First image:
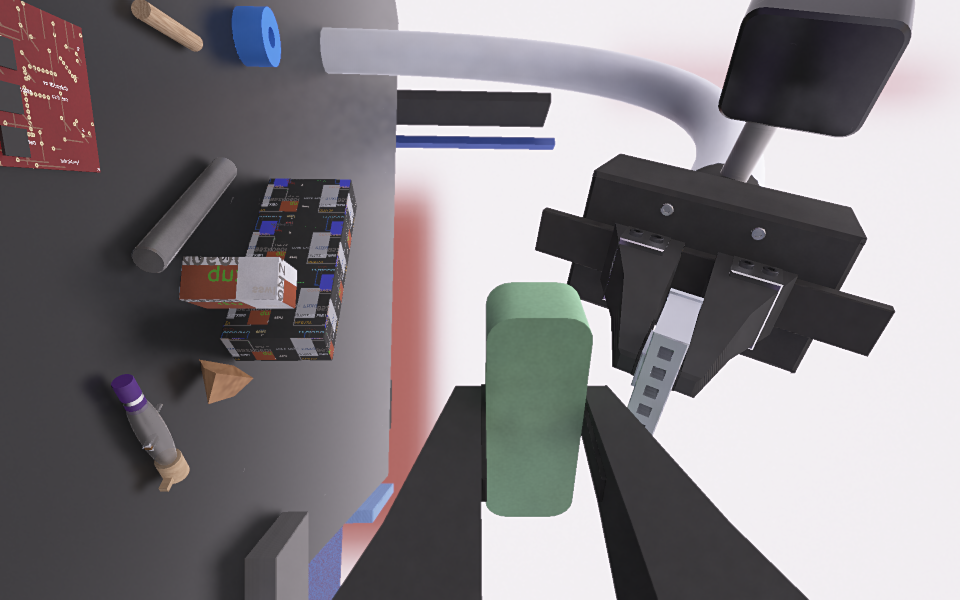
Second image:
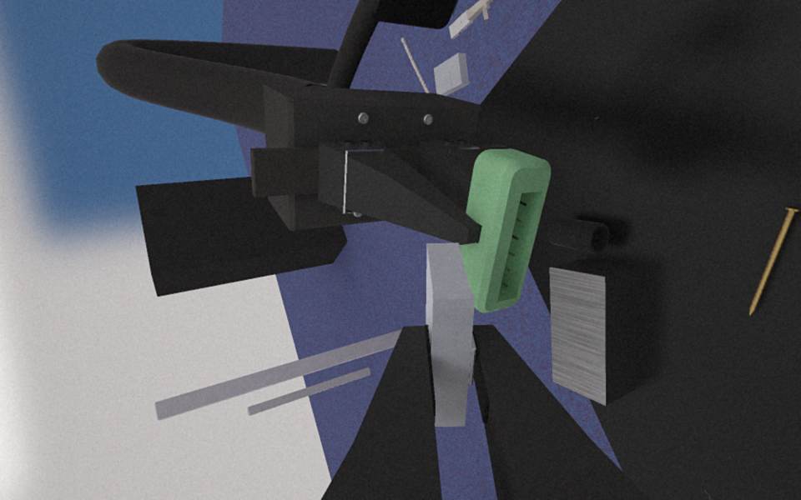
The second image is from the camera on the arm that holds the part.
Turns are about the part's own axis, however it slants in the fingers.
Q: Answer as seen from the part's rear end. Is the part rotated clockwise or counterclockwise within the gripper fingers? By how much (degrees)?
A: 0°
